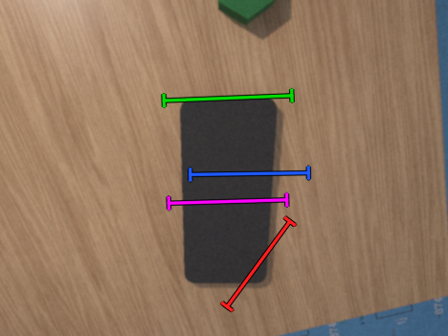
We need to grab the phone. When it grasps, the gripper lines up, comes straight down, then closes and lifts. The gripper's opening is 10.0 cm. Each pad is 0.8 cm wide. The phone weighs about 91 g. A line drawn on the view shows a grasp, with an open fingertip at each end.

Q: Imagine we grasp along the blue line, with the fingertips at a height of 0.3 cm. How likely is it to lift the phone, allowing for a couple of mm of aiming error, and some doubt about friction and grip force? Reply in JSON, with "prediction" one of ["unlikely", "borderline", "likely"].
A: {"prediction": "unlikely"}
